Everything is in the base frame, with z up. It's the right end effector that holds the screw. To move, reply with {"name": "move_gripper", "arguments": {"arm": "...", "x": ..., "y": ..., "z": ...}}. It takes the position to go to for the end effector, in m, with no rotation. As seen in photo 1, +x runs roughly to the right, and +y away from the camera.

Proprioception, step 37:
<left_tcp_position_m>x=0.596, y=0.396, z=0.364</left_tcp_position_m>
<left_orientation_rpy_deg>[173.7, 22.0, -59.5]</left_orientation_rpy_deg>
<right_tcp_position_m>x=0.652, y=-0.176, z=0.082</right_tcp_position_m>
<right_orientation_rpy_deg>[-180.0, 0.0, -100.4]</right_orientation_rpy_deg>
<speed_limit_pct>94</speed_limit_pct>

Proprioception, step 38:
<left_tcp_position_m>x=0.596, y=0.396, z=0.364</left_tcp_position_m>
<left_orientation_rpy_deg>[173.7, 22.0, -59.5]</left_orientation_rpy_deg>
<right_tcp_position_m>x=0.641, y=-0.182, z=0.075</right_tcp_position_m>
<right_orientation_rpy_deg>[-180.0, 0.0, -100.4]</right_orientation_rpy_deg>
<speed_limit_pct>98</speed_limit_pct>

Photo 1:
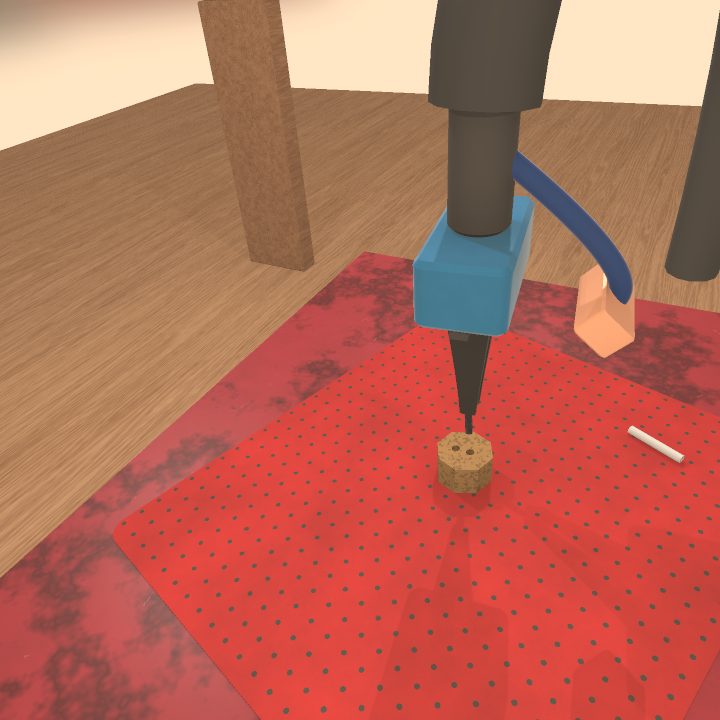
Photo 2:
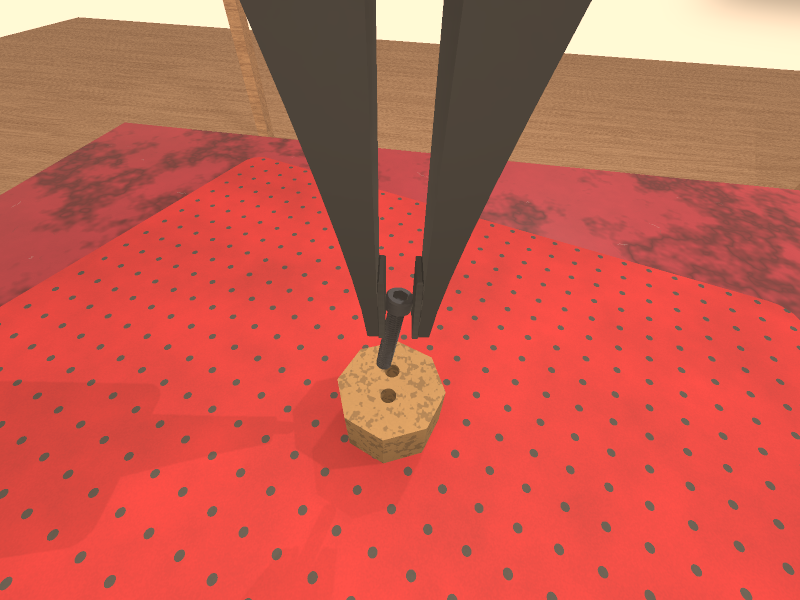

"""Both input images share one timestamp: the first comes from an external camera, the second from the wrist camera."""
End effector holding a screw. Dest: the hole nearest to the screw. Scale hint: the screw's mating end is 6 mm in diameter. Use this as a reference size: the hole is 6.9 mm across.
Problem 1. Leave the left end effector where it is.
{"name": "move_gripper", "arguments": {"arm": "left", "x": 0.596, "y": 0.396, "z": 0.364}}
